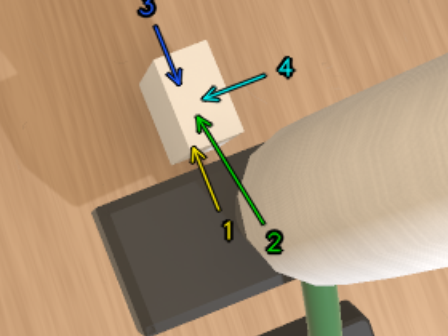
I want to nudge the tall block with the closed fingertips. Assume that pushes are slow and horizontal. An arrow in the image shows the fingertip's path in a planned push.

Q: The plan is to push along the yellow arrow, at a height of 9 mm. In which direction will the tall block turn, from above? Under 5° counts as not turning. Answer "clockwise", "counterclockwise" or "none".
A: none
